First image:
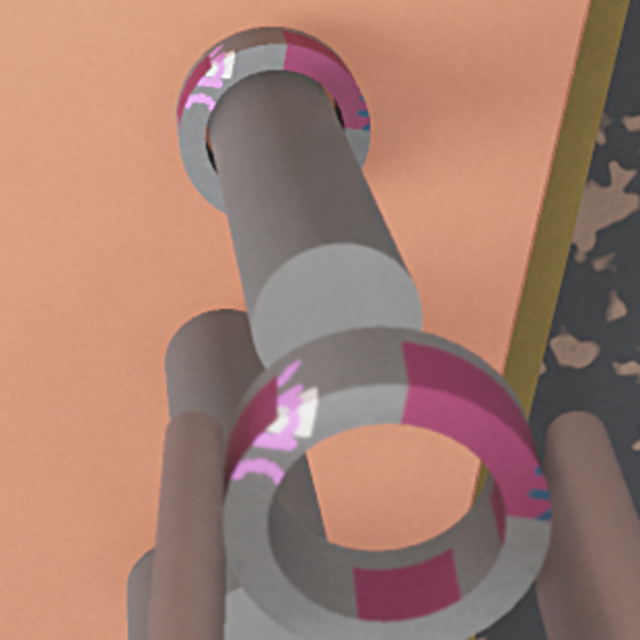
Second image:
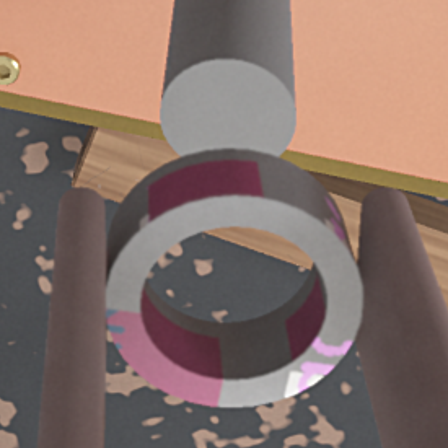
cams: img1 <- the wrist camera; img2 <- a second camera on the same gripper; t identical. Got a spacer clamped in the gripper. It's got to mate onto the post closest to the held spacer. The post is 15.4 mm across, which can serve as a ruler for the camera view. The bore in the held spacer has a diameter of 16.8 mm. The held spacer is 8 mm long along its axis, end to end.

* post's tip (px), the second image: [227, 117]
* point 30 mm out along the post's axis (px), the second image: [219, 309]

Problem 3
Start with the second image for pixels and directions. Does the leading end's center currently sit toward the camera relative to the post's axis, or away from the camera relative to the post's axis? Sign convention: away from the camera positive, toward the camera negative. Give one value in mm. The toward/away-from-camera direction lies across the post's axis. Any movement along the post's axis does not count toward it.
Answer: 0.1
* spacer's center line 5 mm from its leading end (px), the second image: [230, 284]

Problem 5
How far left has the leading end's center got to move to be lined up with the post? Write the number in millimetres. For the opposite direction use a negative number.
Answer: 0.4
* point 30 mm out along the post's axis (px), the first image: [403, 520]
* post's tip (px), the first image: [337, 323]
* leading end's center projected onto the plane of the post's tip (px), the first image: [333, 322]
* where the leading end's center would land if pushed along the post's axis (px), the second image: [231, 118]
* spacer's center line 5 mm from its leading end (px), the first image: [383, 500]

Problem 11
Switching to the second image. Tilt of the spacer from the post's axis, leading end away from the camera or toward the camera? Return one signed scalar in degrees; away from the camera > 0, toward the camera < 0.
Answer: 4
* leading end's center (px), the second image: [226, 250]
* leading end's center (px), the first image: [377, 458]

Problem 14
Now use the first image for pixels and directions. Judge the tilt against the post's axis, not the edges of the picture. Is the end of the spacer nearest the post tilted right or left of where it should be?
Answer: right

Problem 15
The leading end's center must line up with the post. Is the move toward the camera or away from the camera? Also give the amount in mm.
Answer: away, 0.2 mm

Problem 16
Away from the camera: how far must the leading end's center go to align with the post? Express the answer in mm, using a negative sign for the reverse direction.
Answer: 0.2
